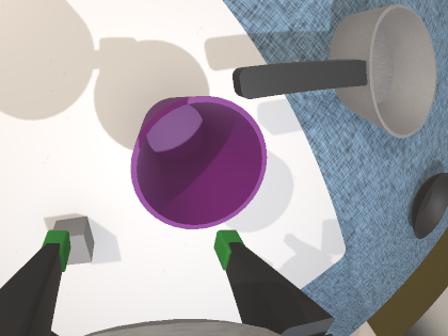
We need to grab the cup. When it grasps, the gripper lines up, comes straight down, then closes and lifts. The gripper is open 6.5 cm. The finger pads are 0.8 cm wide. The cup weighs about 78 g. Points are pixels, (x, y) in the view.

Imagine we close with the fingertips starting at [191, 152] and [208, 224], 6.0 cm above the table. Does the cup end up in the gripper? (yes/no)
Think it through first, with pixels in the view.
Way in: clear.
The fingers overlap it by 3.6 cm from their tips.
Width at the pads: 0.5 cm
Once gripped, the pads press on it head-on.
Weight: about 78 g
Center of mass: [185, 144], 3.9 cm horizontally from the middle of where it's gripped
The pads can hold that.
Answer: yes
